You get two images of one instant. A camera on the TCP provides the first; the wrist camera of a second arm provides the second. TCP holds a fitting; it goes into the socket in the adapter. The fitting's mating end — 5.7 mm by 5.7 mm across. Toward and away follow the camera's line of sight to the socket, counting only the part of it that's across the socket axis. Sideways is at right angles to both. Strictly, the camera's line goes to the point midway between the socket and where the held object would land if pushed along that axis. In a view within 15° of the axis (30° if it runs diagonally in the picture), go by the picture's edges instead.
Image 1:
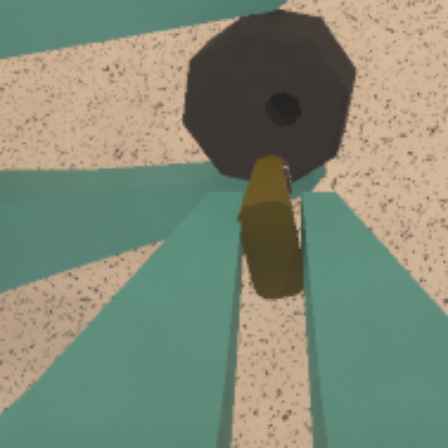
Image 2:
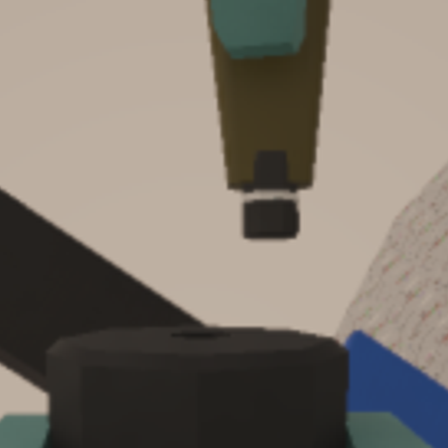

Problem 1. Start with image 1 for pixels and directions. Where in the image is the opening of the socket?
(283, 110)

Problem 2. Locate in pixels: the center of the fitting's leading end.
(272, 171)

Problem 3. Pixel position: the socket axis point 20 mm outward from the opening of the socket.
(261, 150)

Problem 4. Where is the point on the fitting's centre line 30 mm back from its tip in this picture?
(272, 245)

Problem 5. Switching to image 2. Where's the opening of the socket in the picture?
(201, 334)

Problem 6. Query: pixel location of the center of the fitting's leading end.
(270, 236)

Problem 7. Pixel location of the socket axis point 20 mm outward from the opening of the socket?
(200, 142)

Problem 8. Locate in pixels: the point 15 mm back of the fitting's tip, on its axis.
(269, 92)

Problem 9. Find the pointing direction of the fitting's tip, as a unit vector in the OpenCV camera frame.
[0.01, 1.00, -0.01]

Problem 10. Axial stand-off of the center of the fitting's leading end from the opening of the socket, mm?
10.3 mm

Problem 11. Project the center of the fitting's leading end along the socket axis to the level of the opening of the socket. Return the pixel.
(270, 336)

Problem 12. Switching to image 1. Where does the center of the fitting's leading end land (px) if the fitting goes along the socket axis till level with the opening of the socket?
(282, 149)

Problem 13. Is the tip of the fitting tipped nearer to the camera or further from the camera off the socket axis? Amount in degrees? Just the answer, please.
further, 7°

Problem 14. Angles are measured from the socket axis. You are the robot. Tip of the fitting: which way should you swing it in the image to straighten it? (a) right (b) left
a

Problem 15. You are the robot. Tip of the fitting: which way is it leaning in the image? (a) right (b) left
b

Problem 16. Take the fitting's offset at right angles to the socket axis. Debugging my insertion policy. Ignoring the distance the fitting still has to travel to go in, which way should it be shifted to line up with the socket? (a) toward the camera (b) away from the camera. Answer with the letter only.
a

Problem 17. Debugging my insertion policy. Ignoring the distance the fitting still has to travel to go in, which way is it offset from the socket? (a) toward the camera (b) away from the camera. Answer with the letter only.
b

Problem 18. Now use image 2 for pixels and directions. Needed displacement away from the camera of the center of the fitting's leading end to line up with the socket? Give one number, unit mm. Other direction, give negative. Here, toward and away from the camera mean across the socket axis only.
1.6

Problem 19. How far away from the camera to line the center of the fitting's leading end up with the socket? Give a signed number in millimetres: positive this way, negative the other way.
1.6
